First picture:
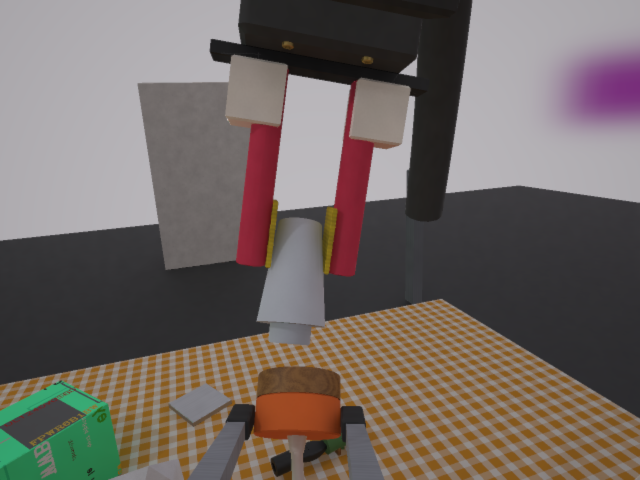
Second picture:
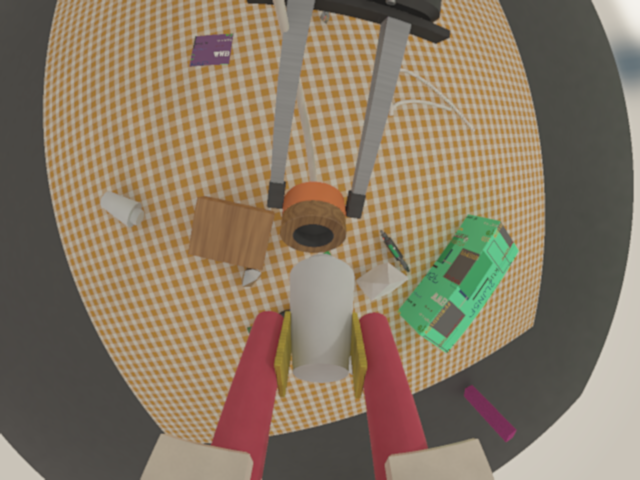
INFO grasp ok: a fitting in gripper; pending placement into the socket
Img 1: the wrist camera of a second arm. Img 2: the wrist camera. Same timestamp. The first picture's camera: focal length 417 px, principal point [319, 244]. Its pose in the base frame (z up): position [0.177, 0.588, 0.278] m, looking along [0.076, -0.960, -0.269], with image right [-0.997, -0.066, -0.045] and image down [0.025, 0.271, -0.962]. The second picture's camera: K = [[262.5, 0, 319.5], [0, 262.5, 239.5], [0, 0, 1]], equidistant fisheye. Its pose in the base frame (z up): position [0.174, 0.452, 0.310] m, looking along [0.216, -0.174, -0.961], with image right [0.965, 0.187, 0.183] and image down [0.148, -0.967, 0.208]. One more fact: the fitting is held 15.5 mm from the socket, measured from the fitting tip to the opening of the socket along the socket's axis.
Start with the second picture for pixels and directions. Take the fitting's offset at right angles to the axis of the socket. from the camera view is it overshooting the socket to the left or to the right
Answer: to the right
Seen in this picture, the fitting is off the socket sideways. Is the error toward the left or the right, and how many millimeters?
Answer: Toward the right, 4.9 mm
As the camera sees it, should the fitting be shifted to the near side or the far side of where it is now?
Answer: the near side
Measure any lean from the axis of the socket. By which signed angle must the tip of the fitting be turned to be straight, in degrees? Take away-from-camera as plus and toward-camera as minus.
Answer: -17°
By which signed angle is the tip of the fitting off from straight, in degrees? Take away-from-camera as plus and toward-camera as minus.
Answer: +17°
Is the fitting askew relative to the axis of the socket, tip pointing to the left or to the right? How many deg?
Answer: Right, 1°
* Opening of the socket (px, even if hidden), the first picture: [299, 376]
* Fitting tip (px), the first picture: [289, 343]
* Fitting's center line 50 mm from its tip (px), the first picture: [298, 239]
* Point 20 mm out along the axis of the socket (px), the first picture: [301, 331]
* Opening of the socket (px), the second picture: [313, 236]
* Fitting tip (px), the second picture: [322, 266]
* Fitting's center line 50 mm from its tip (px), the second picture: [320, 355]
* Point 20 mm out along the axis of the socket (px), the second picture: [312, 270]
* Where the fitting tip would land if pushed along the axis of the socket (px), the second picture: [322, 241]
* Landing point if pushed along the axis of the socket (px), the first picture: [287, 377]
